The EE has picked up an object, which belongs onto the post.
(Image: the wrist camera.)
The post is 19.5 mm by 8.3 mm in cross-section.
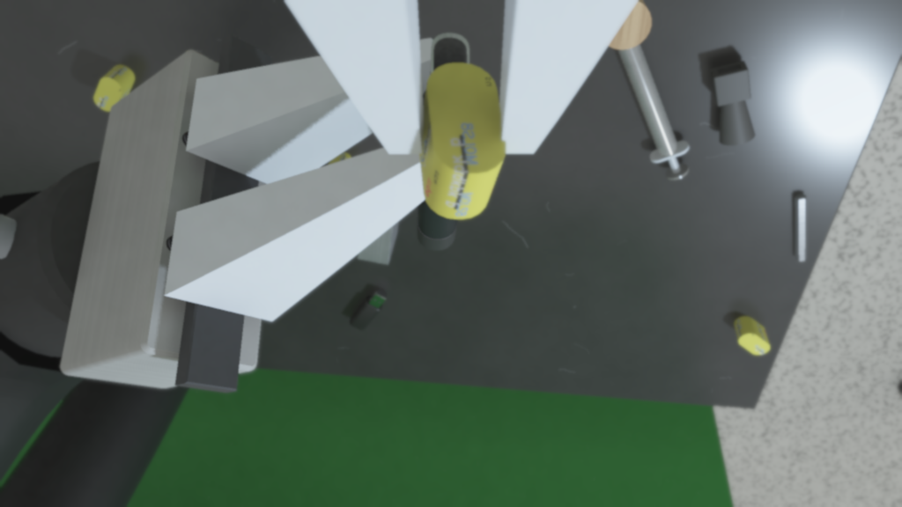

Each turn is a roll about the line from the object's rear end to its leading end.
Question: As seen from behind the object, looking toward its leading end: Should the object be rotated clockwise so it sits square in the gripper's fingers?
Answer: Yes
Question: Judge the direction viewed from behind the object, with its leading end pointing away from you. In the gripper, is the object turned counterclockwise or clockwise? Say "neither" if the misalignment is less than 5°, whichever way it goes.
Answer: Counterclockwise
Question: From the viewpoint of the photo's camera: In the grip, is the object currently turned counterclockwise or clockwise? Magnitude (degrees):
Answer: Counterclockwise, 6°
